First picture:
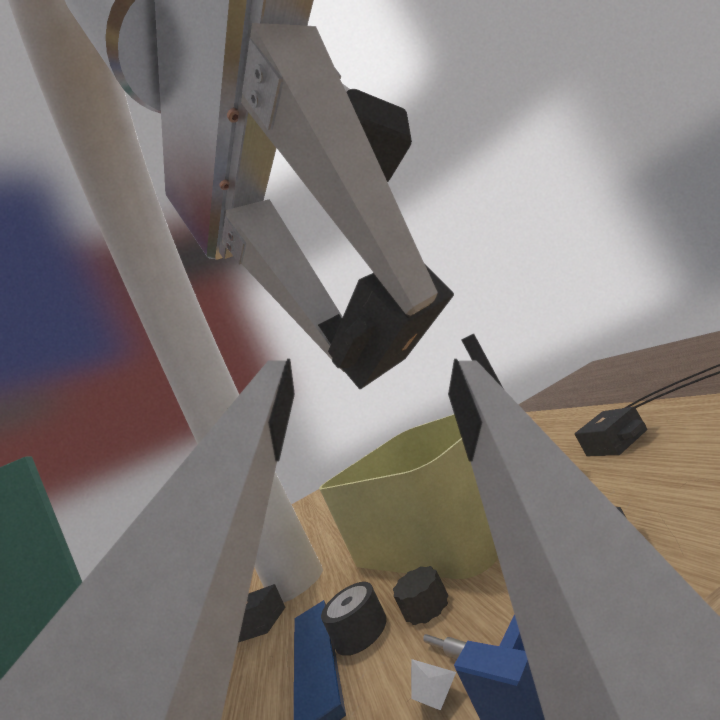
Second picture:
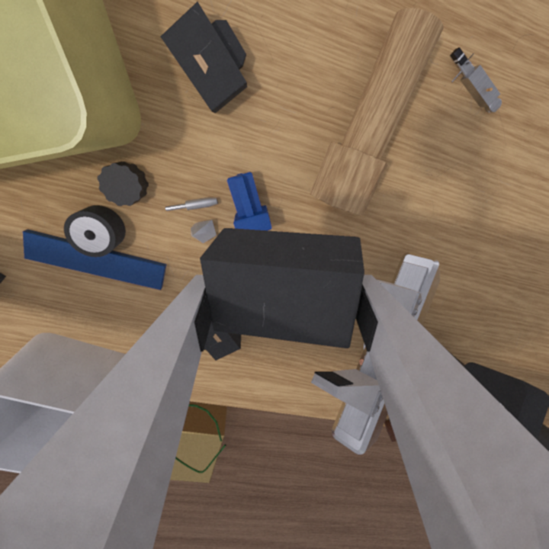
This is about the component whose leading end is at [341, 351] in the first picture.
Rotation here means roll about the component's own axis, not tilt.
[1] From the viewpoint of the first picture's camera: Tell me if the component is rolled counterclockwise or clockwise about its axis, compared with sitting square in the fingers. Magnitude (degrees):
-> counterclockwise, 11°

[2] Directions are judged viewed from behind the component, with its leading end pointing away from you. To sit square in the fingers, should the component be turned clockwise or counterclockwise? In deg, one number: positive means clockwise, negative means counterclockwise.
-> -11

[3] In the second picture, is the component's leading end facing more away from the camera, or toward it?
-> away

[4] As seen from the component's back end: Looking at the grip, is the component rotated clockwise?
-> yes
